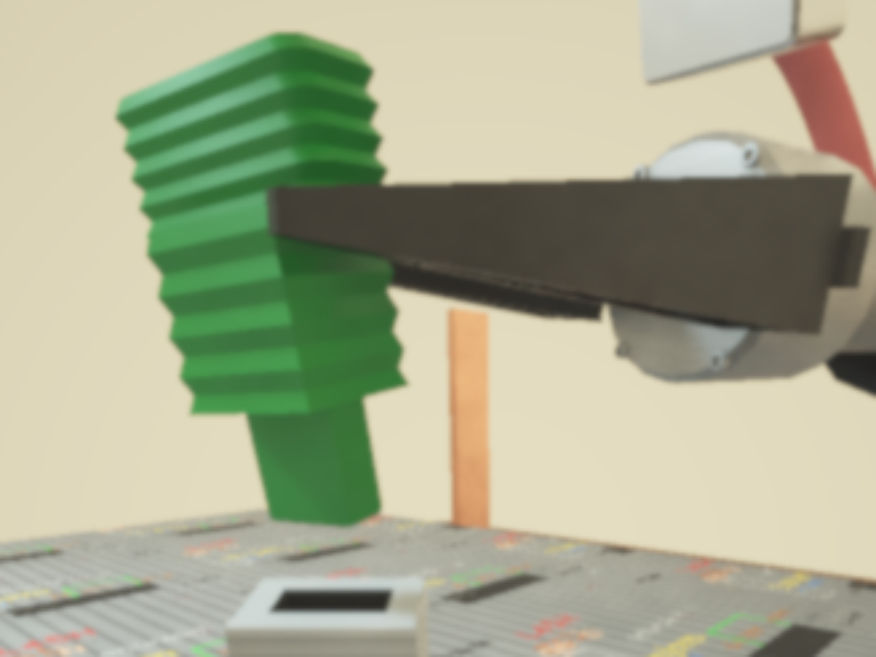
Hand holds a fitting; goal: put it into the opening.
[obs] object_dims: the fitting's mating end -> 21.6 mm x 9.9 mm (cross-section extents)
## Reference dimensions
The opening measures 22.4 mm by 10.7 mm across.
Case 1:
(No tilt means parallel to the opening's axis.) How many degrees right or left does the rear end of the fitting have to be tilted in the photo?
6° right.
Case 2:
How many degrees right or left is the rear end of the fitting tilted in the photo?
6° left.
